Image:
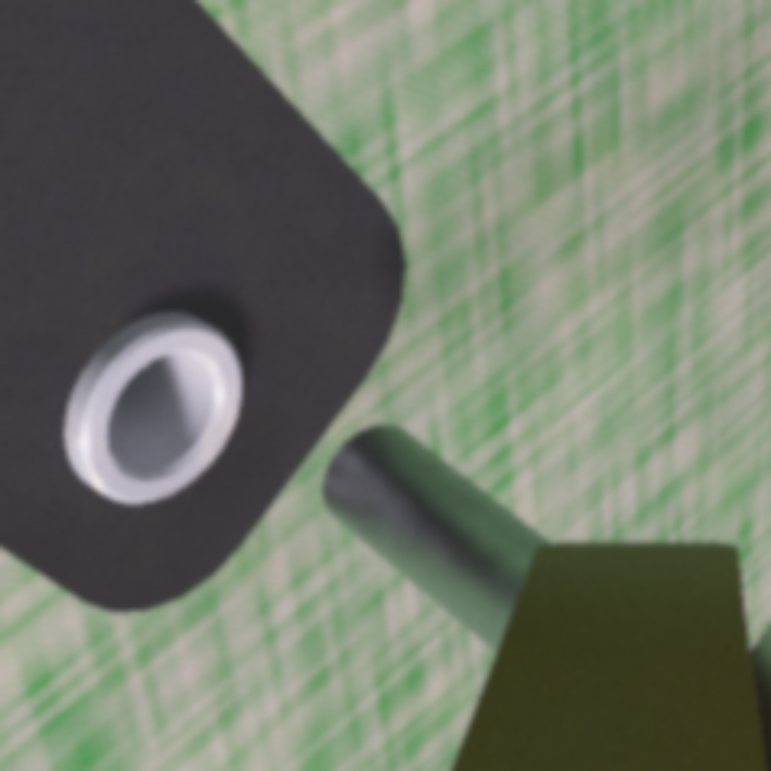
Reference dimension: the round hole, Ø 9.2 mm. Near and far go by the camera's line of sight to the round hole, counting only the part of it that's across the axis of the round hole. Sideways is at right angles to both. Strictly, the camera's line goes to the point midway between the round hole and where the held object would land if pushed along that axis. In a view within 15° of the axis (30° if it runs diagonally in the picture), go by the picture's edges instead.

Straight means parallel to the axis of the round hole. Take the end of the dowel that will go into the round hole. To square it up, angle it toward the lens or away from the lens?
Toward the lens
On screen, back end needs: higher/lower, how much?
Higher, 5°
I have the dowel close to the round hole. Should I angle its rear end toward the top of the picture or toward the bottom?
Top
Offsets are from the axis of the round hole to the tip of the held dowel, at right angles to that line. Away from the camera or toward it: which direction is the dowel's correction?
Toward the camera.
